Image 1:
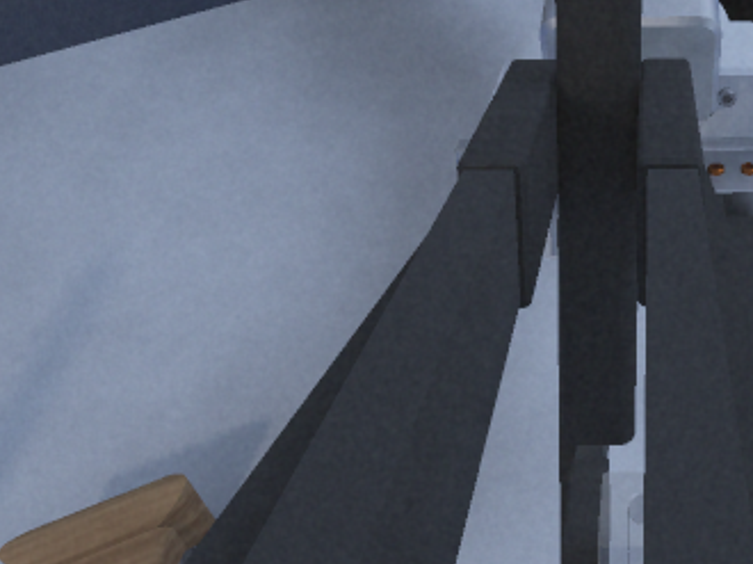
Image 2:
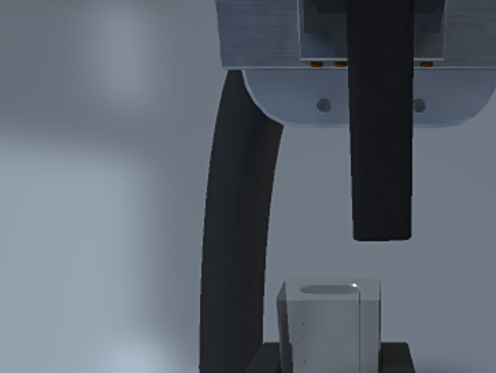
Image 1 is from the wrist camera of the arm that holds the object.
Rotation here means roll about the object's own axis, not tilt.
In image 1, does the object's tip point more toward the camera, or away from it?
away
